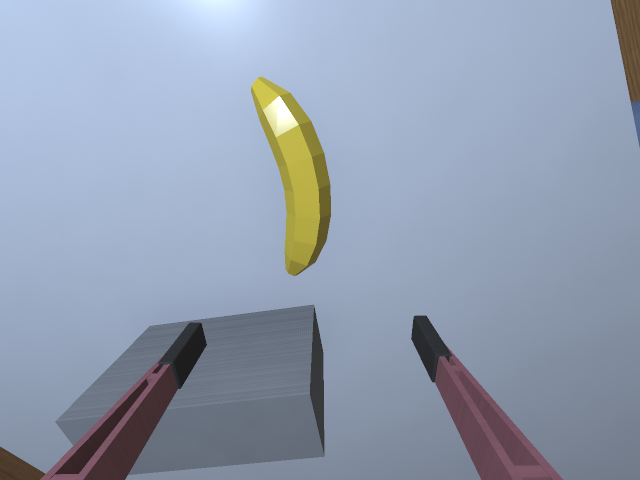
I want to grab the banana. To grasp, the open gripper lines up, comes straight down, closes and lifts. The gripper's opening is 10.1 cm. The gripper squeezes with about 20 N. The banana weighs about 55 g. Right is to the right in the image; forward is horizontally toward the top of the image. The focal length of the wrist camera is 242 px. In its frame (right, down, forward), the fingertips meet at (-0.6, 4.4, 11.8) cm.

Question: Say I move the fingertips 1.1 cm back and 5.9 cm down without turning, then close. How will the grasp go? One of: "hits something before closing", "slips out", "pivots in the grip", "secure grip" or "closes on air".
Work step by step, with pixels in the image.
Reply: Open fingertips: (243, 289) and (381, 284)
Their height above the table: 1.7 cm
Way in: clear.
Between the pads: nothing. They close 0.8 cm short of it.
Answer: closes on air

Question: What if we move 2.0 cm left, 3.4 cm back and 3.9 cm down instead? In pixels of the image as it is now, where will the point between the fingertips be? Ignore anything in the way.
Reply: (281, 332)

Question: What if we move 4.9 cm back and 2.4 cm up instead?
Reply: (306, 453)

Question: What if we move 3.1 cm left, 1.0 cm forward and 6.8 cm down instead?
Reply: (270, 255)

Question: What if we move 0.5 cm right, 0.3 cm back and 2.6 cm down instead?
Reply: (319, 305)
